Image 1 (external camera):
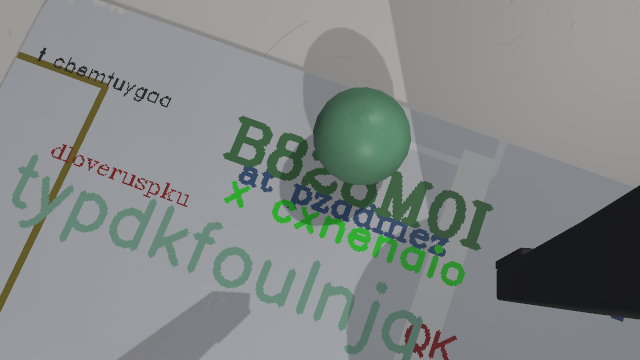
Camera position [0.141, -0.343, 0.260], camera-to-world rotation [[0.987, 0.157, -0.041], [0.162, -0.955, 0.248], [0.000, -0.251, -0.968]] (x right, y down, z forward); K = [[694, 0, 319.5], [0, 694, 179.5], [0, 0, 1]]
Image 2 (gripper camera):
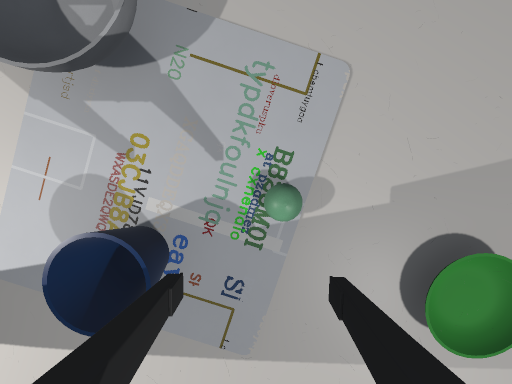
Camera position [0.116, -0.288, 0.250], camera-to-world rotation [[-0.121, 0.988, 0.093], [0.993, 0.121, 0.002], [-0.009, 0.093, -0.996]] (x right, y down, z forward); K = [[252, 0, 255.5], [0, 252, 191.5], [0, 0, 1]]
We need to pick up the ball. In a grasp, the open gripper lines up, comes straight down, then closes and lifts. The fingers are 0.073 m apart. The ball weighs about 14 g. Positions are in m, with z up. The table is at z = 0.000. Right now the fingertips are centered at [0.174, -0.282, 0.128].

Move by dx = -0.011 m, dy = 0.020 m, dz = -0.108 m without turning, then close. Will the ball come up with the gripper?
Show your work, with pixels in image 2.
Open fingertips: [240, 222] and [319, 224]
Their height above the table: 0.020 m
Way in: clear.
The fingers overlap it by 0.009 m from their tips.
They only catch its edge, so the first finger pushes it aside.
Answer: No

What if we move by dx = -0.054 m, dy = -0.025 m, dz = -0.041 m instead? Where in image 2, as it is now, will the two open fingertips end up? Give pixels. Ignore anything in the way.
[171, 171] and [284, 173]

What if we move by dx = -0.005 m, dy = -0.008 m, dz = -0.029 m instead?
[185, 254] and [304, 256]
